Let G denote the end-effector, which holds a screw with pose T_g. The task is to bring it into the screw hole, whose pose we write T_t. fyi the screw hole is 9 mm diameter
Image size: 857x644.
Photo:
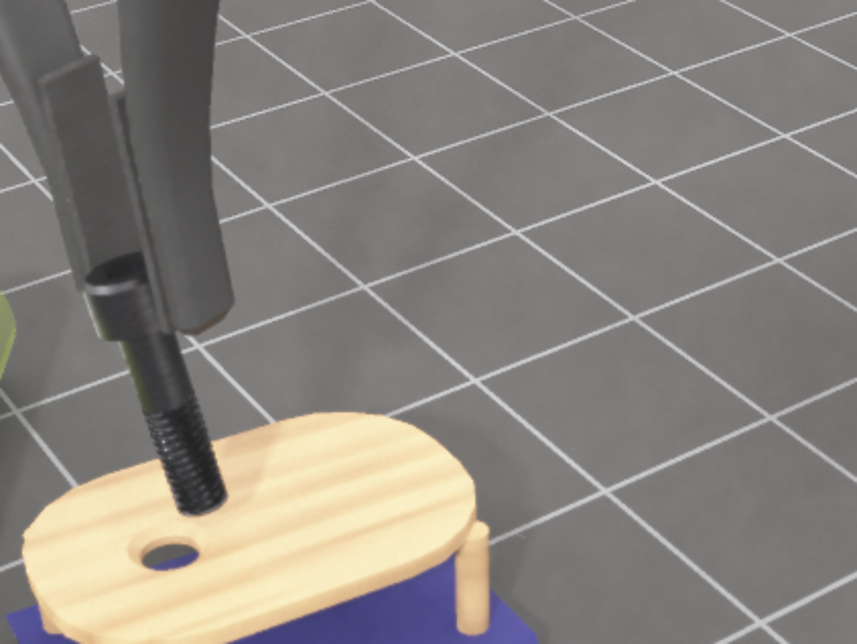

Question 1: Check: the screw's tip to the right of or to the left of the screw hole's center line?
Right

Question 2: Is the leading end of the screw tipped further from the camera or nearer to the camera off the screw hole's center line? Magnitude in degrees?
Nearer, 5.8°

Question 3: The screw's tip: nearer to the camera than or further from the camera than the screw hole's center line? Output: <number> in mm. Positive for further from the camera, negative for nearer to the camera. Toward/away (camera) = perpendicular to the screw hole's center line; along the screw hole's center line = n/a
2.0
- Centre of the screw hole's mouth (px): (168, 545)
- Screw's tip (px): (203, 503)
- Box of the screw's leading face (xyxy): [177, 489, 228, 518]
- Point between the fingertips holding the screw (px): (156, 307)
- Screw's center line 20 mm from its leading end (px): (162, 381)
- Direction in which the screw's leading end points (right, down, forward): [0.25, 0.82, 0.52]
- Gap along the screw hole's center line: 5.1 mm
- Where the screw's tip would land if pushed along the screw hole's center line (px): (206, 532)
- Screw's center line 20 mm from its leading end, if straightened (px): (186, 383)
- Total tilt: 11.1°
